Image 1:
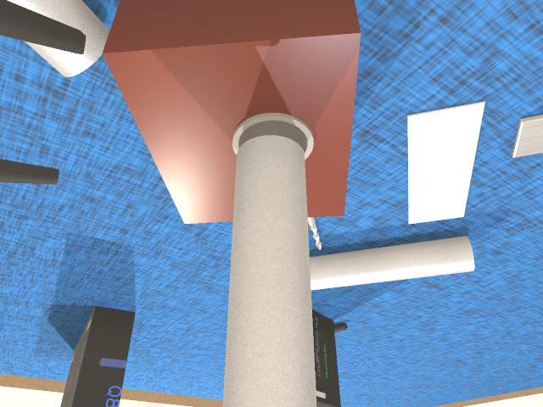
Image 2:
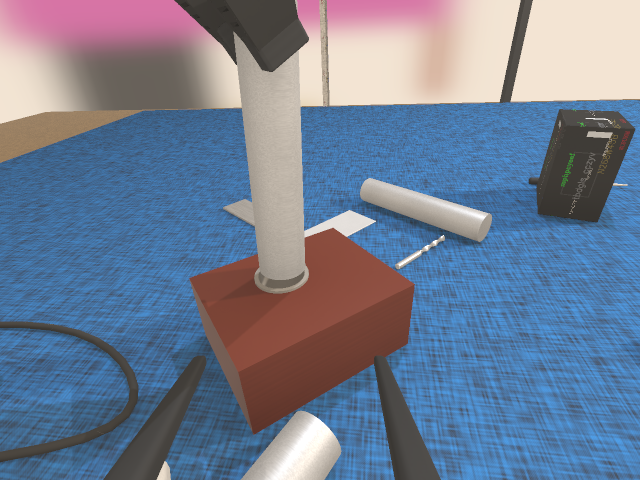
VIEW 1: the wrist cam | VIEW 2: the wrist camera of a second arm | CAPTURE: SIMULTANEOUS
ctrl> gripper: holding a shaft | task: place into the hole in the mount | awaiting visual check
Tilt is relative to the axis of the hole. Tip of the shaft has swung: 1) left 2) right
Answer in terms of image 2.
1
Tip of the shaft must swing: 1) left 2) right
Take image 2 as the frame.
2
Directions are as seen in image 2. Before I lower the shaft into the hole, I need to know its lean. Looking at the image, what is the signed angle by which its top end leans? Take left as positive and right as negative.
-2.3°
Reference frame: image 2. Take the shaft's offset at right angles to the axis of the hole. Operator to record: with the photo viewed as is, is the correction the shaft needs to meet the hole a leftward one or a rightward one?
Leftward
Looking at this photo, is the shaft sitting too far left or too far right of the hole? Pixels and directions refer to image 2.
It's sitting too far right.
